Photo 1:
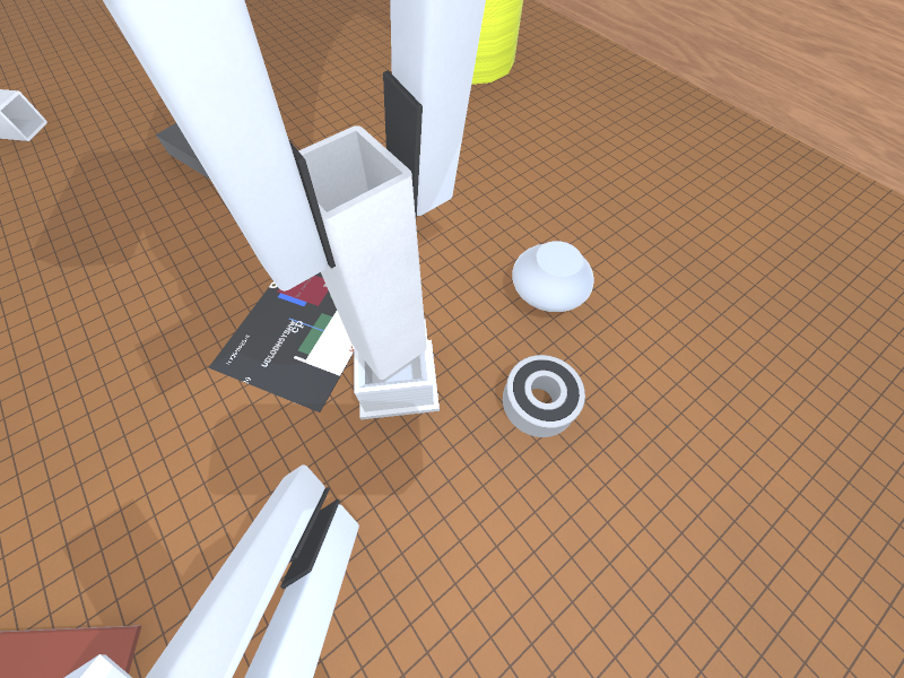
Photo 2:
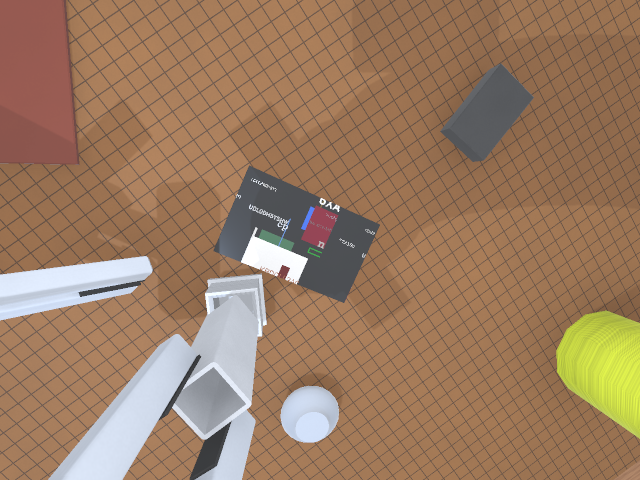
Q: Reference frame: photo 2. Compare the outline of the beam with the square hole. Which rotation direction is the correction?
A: Clockwise
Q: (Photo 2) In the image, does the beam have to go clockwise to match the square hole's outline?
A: Yes.
